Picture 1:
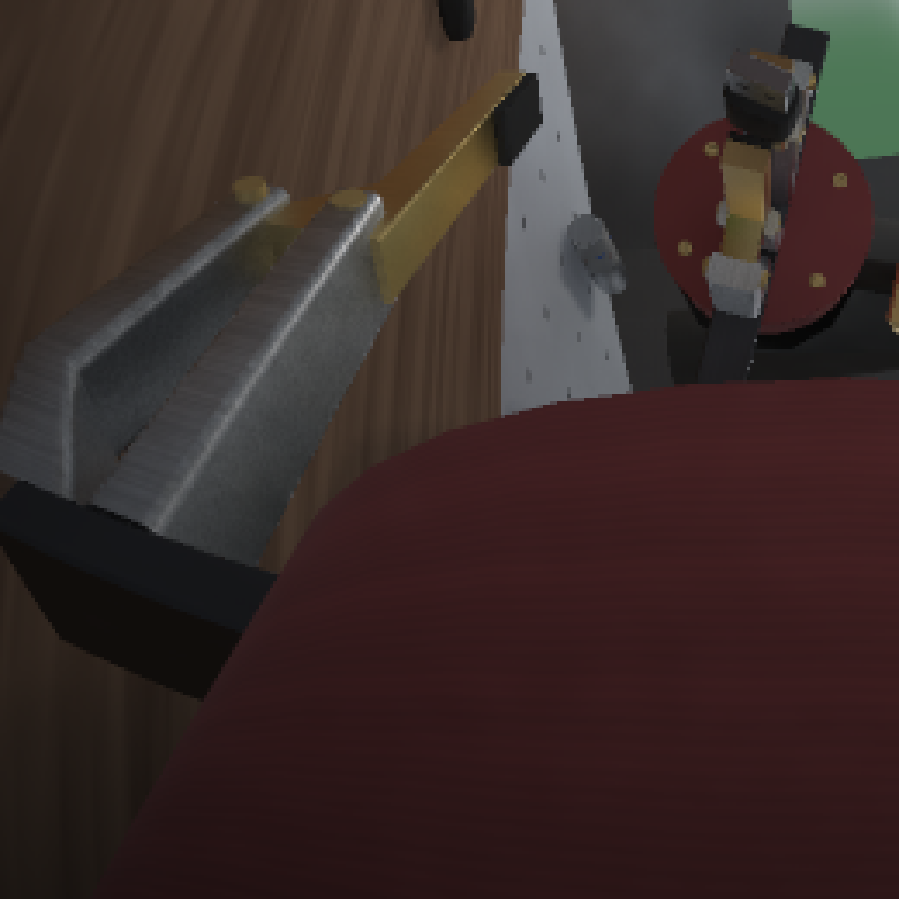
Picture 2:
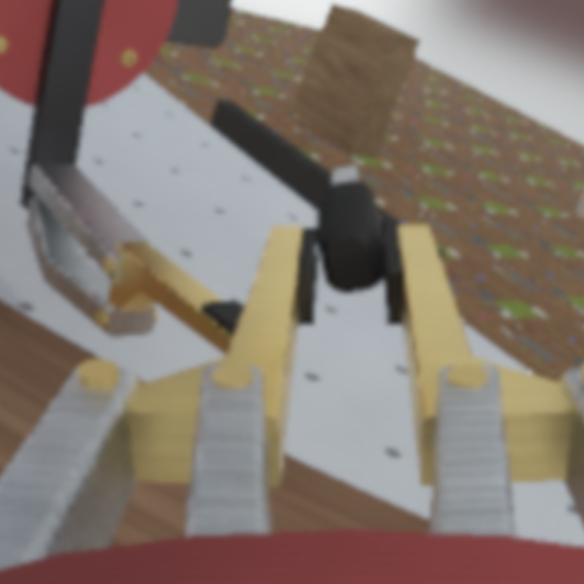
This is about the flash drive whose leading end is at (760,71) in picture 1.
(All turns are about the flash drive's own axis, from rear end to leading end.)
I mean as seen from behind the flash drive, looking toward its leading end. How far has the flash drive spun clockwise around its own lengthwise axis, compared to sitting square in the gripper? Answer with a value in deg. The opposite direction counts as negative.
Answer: -10

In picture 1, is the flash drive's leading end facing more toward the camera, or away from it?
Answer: toward

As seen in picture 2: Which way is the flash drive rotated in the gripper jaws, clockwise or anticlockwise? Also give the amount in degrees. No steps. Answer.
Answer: 10° anticlockwise
